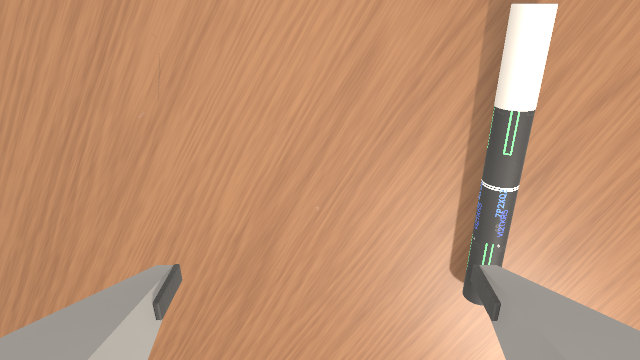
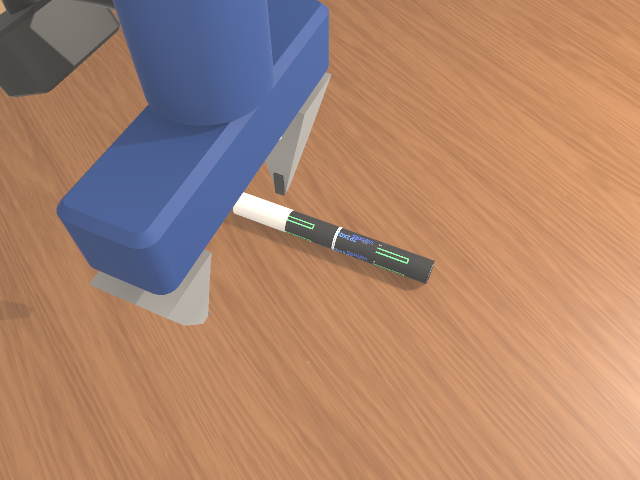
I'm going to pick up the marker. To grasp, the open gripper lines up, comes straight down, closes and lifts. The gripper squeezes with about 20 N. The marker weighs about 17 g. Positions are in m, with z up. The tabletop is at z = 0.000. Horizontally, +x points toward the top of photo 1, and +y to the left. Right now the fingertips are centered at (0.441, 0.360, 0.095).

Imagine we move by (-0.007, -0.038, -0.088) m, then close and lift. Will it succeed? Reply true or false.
false
